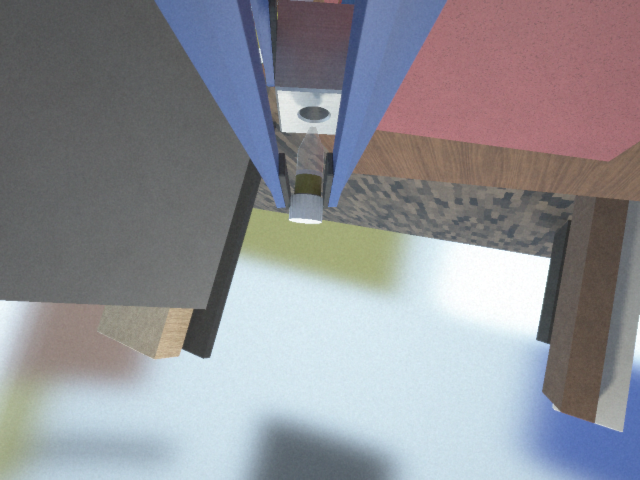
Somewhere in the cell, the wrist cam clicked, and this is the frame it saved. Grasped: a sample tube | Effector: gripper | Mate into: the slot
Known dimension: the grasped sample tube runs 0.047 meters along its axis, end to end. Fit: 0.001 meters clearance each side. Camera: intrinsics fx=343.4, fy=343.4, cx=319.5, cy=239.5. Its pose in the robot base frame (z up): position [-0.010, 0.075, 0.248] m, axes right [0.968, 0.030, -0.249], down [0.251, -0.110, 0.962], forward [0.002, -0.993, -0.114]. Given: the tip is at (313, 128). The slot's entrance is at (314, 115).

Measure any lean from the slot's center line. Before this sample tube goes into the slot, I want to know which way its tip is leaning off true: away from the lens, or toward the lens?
Toward the lens

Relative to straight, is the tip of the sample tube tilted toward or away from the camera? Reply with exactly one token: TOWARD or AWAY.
TOWARD

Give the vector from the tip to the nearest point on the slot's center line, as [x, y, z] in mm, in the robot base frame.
[0.3, -3.6, 0.0]

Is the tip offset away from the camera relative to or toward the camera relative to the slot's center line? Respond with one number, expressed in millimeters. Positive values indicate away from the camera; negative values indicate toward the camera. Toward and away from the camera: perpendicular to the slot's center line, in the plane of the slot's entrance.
-3.6

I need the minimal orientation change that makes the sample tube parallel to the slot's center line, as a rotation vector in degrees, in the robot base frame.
[-4, 3, 1]

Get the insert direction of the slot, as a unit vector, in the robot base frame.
[-0.22, -0.03, -0.97]

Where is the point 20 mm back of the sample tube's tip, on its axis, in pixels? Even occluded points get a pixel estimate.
(309, 167)

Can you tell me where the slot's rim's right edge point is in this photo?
(328, 115)

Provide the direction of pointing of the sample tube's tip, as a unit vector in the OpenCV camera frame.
[0.08, -0.99, 0.08]

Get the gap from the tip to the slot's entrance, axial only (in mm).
8.7

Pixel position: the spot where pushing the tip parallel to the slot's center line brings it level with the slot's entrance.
(313, 111)

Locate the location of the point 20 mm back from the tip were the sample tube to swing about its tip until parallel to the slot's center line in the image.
(311, 166)
